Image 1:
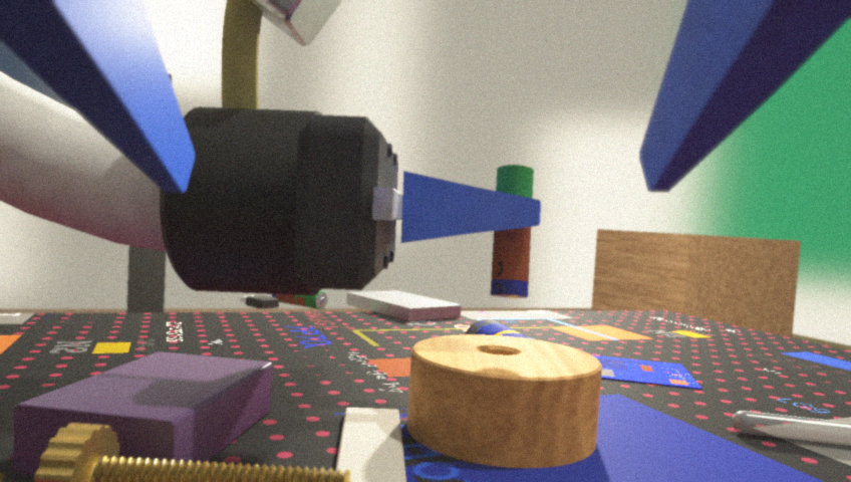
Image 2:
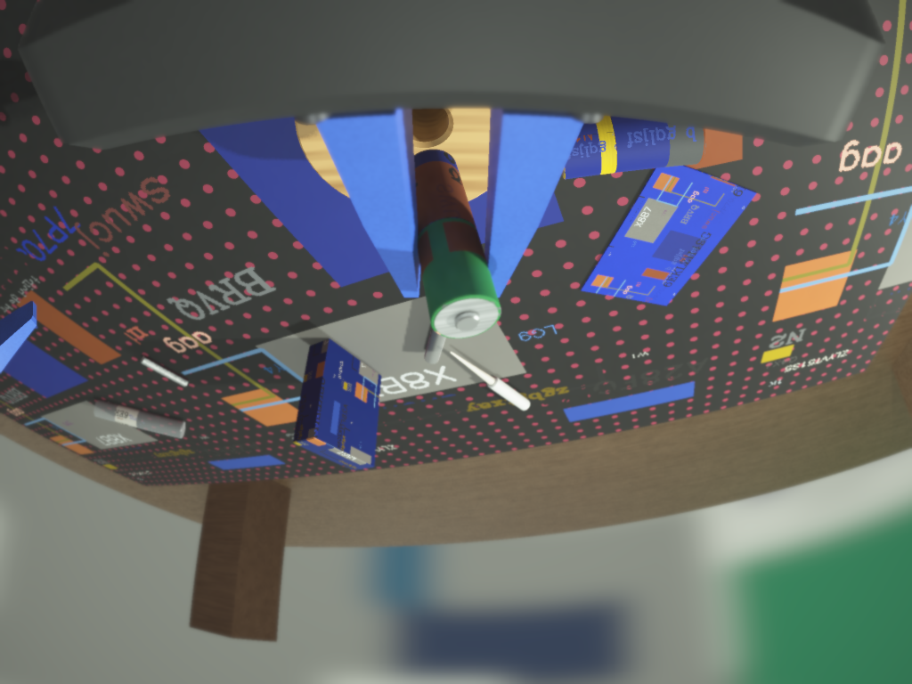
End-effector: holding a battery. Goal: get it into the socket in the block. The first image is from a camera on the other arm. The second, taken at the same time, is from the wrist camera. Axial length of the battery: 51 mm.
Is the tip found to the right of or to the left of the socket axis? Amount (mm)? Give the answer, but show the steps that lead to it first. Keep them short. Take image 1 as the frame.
Tip at (509, 296), socket at (498, 350)
Gap along the axis ≈ 20.1 mm
Pushed straight in, it lands at (505, 348)
Its miss has a component of 6.8 px to the right
Scale that way ≈ 2.65 px/mm
Offset = 6.8 / 2.65 = 2.6 mm
Answer: 2.6 mm right

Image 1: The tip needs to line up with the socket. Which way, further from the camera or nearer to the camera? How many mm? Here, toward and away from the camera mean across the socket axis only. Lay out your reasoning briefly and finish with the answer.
Image 1: tip at (509, 296), socket at (498, 350)
Image 2: tip at (430, 170), socket at (423, 123)
Let g be the gap along the axis, d the offset away from image 1's camera, and s the offset to the right in image 1
s ≈ 2.6 mm
In image 1 it looks 20.3 mm out along the axis: 0.98 g + 0.2 d = 20.3
In image 2 it looks 3.0 mm across the axis (right is positive): 1.0 d = 3.0
Solving: g = 20.1 mm, d = 3.0 mm
Answer: 3.0 mm nearer

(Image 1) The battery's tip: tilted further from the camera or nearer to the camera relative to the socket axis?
Nearer
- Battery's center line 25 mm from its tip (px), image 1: (512, 232)
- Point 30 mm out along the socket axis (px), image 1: (503, 271)
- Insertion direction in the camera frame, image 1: [-0.06, 1.00, 0.05]
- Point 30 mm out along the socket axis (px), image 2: (417, 184)
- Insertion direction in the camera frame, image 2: [0.00, -0.83, 0.55]
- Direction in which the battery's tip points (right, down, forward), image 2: [-0.18, -0.82, 0.54]
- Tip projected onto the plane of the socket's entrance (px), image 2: (433, 131)
